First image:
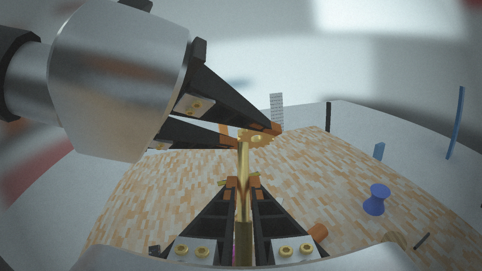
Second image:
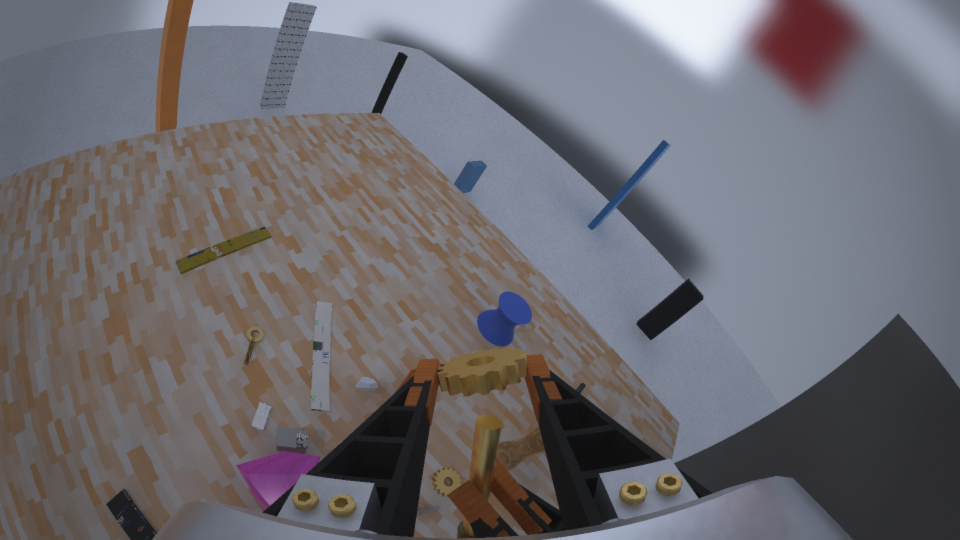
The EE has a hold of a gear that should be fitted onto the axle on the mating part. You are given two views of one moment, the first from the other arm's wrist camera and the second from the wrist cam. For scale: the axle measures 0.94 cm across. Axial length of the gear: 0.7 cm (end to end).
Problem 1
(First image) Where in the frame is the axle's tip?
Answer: (242, 143)
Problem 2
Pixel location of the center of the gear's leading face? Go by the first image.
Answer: (256, 138)
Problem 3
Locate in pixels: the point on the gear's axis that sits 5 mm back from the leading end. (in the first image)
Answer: (256, 134)
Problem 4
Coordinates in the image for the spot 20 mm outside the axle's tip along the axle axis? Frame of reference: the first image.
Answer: (242, 120)
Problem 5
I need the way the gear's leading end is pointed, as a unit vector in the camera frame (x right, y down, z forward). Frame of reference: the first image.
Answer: [0.07, 0.80, -0.59]
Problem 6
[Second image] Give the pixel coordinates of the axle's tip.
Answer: (488, 422)
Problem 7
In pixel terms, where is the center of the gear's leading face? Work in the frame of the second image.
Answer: (484, 378)
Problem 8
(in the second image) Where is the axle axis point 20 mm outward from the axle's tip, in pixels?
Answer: (495, 372)
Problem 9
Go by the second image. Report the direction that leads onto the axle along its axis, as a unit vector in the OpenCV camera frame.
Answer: [-0.10, 0.98, 0.18]
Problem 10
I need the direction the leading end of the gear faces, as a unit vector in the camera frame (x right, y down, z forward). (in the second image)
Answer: [0.19, 0.98, 0.02]
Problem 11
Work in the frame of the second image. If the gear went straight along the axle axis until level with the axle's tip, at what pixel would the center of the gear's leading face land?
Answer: (482, 395)
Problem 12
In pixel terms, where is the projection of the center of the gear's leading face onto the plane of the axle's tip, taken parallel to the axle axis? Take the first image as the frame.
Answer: (257, 147)
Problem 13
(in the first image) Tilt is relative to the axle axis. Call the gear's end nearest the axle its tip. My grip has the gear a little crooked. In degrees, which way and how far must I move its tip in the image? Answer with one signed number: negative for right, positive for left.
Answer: 5°
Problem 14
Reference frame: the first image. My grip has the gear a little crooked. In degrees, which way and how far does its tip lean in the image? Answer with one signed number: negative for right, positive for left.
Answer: -5°
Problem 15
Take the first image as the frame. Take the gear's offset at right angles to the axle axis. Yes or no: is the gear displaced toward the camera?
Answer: No
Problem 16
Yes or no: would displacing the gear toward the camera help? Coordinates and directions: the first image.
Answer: Yes
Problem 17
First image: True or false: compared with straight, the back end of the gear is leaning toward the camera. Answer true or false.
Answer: false
